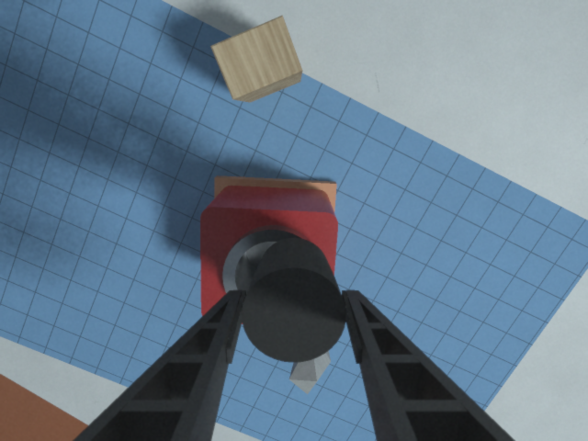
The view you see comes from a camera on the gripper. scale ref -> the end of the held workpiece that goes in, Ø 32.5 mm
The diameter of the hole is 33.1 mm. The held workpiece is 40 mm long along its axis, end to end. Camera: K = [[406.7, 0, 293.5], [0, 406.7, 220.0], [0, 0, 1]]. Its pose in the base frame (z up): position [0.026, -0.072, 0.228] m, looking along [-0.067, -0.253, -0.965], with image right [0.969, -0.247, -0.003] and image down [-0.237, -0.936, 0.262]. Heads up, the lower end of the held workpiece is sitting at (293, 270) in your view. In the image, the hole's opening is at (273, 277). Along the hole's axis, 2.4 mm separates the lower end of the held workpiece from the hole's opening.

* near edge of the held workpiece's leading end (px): (296, 237)
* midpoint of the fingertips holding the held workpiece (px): (293, 296)
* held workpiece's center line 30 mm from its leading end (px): (293, 303)
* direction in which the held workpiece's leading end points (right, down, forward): [0.00, -0.26, 0.97]
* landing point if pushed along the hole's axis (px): (294, 268)
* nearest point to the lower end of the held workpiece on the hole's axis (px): (272, 280)

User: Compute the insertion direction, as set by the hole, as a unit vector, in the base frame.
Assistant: [0.00, 0.00, -1.00]

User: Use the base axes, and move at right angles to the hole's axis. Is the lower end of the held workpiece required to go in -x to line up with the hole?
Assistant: yes

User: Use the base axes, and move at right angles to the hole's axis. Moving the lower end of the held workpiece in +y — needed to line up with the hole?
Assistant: no

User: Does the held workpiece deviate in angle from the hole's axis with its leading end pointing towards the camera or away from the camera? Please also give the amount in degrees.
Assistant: away, 0.1°

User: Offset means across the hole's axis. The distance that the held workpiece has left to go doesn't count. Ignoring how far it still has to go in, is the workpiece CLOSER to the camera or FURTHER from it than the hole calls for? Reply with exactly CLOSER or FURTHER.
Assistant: CLOSER

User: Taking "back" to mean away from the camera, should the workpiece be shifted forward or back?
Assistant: back

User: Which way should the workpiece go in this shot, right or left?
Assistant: It should go left.
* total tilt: 0.2°
